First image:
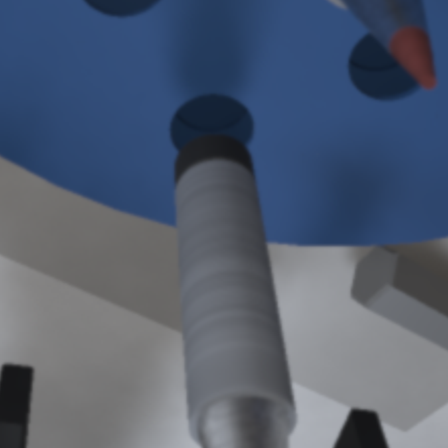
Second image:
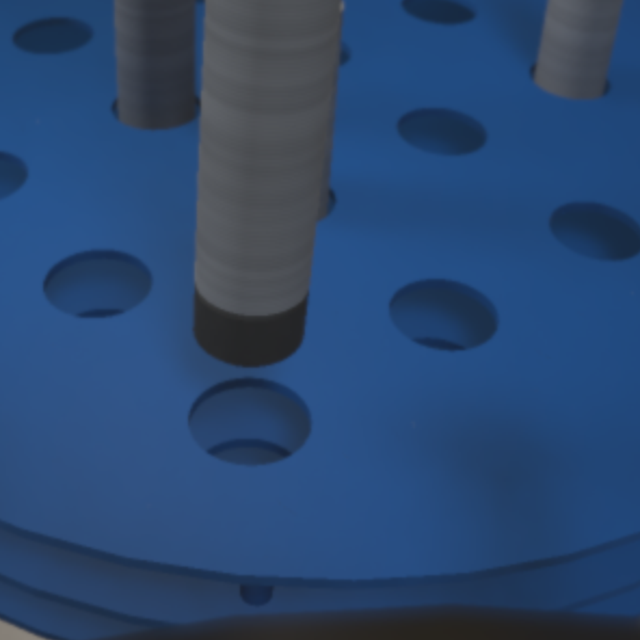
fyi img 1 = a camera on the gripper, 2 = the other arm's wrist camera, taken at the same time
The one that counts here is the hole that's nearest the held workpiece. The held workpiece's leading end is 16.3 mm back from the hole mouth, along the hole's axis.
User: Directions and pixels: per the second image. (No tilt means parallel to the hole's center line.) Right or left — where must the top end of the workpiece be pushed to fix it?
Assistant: It must be pushed to the left.
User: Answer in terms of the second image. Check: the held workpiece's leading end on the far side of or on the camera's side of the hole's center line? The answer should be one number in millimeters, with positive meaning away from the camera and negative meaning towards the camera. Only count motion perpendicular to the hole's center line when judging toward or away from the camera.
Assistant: 1.7
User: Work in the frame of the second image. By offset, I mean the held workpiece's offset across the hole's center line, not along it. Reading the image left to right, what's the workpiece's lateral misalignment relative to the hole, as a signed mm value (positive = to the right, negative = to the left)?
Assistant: -0.7 mm
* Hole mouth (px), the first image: (212, 130)
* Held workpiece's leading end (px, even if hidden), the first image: (213, 163)
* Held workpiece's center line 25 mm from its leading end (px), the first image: (221, 239)
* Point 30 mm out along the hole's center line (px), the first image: (216, 210)
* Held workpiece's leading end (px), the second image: (248, 334)
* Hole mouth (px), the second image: (250, 420)
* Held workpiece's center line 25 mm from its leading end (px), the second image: (258, 195)
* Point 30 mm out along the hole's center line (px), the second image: (254, 269)
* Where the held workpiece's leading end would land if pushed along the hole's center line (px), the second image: (246, 412)
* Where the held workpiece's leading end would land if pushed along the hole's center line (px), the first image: (211, 123)
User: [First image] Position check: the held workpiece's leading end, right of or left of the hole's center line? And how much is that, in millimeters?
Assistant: 0.1 mm left
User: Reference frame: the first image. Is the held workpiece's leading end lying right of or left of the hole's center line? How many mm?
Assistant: 0.1 mm left
